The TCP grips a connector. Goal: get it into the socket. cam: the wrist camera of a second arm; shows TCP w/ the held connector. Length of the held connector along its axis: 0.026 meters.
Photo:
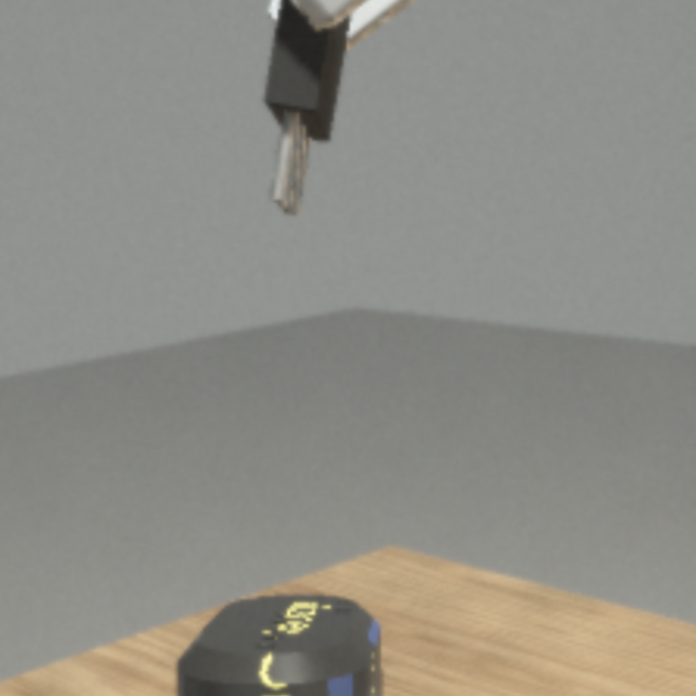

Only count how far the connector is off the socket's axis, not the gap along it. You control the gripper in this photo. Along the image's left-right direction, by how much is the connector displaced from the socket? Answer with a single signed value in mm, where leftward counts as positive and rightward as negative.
-2.0 mm

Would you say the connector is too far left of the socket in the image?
No

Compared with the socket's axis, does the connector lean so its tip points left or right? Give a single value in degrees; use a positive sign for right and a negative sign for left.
-11

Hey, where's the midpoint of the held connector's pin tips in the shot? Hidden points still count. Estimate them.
[284, 207]

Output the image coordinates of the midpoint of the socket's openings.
[275, 628]

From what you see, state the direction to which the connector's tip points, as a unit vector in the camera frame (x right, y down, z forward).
[-0.17, 0.97, 0.16]

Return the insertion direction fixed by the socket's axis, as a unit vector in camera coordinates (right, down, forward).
[0.02, 0.98, 0.19]

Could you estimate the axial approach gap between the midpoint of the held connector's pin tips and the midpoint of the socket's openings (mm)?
39.8 mm

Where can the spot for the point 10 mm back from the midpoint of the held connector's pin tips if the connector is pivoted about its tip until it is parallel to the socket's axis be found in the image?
[281, 93]

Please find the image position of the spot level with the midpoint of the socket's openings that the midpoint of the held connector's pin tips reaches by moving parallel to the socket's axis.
[296, 631]
